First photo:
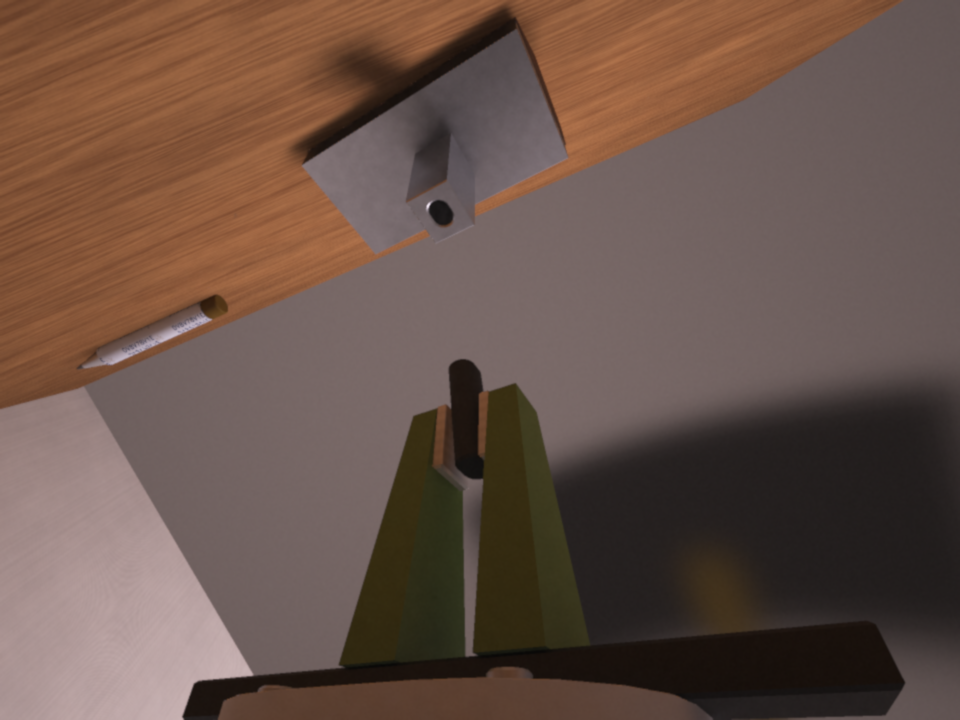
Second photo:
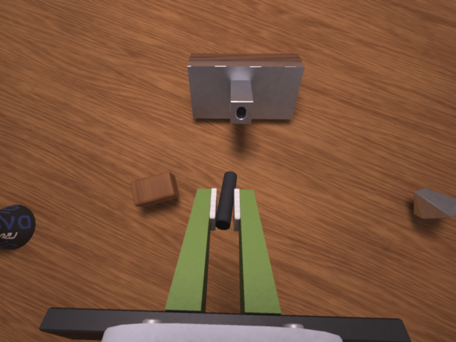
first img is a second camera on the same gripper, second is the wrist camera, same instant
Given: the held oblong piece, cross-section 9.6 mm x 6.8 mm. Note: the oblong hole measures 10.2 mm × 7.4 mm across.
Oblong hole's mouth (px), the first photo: [440, 213]
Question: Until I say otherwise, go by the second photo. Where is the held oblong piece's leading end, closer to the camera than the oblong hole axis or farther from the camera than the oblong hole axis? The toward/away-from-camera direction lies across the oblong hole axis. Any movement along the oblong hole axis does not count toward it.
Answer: Closer
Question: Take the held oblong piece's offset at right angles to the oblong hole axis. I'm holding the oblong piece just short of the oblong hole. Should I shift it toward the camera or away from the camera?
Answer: I should shift it away from the camera.
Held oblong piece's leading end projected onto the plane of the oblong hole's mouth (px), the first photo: [468, 215]
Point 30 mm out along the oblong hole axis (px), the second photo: [242, 137]
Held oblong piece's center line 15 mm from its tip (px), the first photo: [469, 417]
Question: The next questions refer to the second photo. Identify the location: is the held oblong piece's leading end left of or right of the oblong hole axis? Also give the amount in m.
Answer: 0.0078 m left
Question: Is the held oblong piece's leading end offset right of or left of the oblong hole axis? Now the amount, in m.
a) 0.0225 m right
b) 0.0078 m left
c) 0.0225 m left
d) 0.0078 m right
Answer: b
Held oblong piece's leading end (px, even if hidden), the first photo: [464, 371]
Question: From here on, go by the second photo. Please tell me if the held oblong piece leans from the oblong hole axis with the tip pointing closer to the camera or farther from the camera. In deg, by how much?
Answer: 1.5° closer
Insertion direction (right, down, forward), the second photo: [0.03, -0.72, 0.69]
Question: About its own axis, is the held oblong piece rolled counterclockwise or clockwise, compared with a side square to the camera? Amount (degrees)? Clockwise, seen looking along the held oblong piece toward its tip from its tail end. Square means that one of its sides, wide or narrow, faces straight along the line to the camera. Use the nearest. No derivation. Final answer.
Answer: 4.8° counterclockwise
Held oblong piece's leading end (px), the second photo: [230, 176]
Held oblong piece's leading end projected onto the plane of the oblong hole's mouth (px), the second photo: [230, 106]
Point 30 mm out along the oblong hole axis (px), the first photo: [435, 266]
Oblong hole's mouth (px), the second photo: [241, 113]
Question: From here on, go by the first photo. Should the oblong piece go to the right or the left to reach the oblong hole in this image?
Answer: The left
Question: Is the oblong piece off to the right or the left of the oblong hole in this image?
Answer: The right
